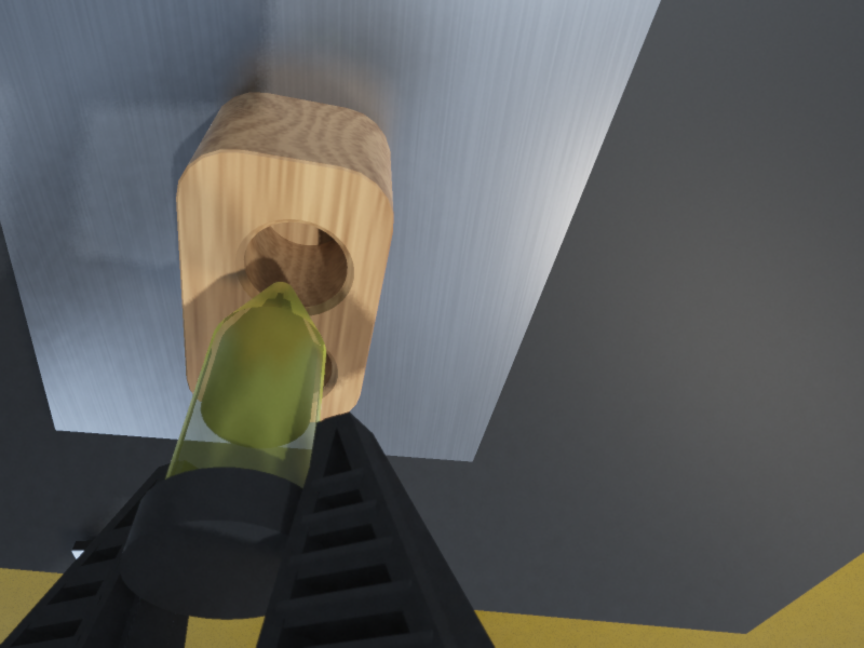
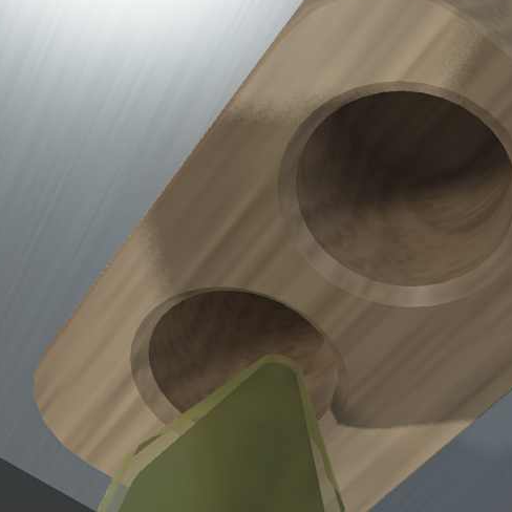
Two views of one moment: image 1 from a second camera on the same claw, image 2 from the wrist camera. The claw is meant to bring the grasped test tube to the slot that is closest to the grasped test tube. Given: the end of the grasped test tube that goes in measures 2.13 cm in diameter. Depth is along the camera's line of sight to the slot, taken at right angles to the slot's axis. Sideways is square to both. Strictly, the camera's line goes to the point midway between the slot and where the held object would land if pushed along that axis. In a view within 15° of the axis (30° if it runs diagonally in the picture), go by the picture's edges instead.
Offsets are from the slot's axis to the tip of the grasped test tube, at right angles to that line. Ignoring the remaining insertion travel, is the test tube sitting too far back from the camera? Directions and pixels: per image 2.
No.

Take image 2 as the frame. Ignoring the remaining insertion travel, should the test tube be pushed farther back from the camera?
Yes.

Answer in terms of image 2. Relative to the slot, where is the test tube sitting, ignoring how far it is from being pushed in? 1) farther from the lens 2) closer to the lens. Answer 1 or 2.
2

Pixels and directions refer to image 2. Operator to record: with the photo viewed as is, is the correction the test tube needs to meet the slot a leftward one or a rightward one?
Leftward
